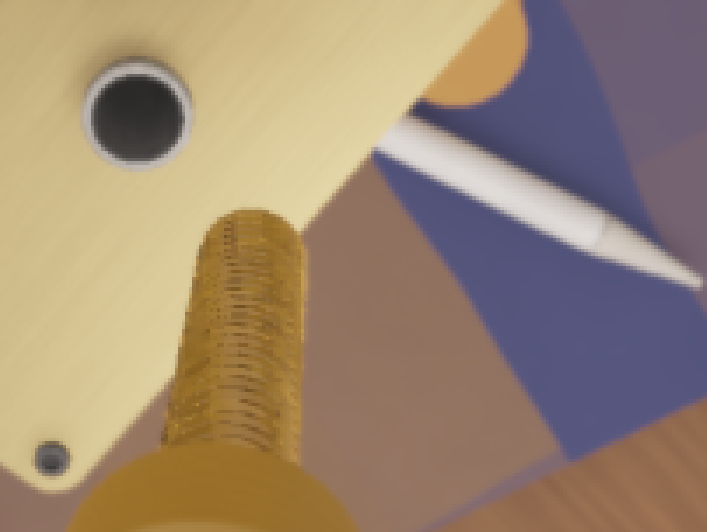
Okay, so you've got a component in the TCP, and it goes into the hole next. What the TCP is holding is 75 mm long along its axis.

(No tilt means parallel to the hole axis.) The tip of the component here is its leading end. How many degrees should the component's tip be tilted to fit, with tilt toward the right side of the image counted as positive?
-4°

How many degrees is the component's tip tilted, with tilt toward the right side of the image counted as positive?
4°

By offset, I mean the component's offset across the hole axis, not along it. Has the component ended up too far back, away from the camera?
Yes

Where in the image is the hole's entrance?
(137, 118)

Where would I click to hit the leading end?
(252, 255)

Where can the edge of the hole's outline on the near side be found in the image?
(137, 73)

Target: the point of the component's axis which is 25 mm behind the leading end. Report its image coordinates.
(241, 353)

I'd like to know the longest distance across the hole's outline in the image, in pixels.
94

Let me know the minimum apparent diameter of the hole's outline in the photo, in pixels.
90

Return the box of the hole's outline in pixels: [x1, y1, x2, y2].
[90, 73, 184, 163]

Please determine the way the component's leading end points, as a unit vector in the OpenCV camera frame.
[0.07, -0.33, 0.94]

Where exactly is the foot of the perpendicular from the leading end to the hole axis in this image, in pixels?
(125, 229)

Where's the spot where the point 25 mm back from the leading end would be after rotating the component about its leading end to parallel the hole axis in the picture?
(261, 352)
